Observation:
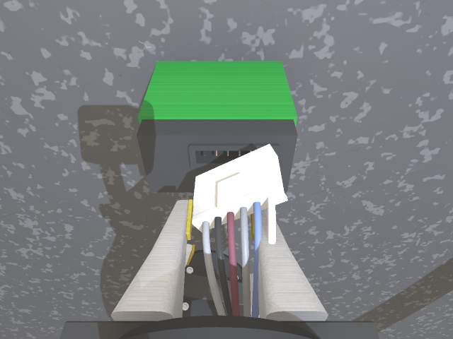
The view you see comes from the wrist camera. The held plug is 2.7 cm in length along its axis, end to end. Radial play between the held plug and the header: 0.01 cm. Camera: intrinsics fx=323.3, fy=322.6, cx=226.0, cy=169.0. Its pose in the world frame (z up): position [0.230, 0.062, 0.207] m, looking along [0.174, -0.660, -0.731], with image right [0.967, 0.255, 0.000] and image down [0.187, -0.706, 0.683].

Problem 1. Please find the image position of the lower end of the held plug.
[235, 166]
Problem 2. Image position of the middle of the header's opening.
[233, 157]
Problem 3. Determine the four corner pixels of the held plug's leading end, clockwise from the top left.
[195, 176], [269, 143], [277, 155], [205, 186]
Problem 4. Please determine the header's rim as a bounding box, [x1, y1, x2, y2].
[195, 150, 273, 163]
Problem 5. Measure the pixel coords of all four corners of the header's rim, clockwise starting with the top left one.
[195, 150], [273, 150], [271, 163], [196, 163]
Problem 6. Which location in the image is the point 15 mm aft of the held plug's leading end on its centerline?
[236, 189]
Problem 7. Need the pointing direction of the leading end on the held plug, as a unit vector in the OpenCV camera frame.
[0.00, -0.68, 0.73]
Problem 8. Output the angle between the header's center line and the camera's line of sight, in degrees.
41
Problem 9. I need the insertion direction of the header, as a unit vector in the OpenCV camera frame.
[0.00, -0.68, 0.73]
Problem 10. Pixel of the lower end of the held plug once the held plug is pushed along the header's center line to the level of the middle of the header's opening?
[234, 146]
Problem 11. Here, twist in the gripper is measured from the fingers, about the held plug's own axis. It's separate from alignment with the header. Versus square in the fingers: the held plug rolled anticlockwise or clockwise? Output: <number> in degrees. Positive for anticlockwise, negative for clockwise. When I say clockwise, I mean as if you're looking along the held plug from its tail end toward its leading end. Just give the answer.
31
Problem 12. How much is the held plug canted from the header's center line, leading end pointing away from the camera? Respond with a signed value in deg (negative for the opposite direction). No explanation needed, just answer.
0
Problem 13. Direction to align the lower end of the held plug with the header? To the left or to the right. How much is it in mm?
0.7 mm left
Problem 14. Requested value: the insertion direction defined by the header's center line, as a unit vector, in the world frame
[0.00, 0.00, -1.00]
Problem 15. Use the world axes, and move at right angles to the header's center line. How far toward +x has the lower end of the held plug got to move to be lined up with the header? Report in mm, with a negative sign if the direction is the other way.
1.4
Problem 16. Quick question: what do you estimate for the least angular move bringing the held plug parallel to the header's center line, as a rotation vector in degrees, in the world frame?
[0, 0, 0]
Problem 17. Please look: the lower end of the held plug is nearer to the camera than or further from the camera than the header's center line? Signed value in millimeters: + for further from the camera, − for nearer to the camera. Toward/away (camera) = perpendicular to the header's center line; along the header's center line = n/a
-7.1
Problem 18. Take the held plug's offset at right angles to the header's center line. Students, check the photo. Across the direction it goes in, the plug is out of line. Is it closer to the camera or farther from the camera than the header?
Closer
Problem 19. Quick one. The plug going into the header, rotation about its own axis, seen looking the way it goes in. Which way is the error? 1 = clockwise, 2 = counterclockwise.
2
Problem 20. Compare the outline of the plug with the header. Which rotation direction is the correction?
Clockwise
